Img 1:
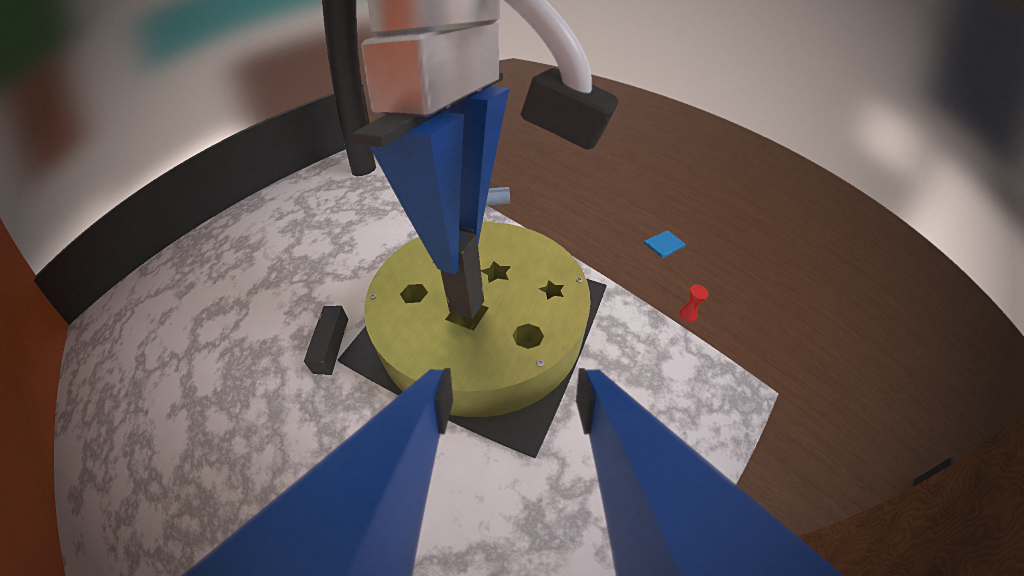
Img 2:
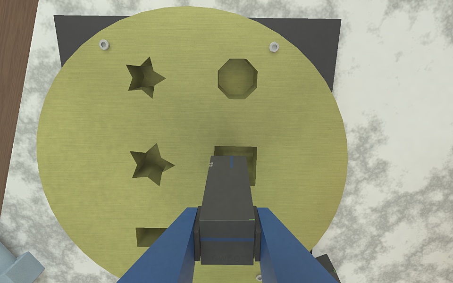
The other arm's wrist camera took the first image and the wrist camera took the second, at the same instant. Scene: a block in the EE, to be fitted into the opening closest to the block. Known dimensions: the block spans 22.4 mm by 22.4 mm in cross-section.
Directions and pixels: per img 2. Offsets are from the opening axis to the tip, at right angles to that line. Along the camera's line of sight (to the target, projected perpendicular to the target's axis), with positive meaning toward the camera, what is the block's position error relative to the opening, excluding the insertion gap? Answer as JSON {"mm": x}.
{"mm": -2}

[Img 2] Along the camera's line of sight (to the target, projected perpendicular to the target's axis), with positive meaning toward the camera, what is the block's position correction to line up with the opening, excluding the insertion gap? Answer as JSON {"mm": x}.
{"mm": 2}

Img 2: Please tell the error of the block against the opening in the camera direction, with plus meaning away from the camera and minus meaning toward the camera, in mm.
+2 mm

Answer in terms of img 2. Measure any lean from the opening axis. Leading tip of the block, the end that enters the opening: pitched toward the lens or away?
Toward the lens

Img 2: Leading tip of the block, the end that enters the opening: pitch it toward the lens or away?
Away

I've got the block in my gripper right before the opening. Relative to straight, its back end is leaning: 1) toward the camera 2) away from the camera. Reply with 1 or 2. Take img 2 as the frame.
2

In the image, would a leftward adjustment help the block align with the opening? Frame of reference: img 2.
No
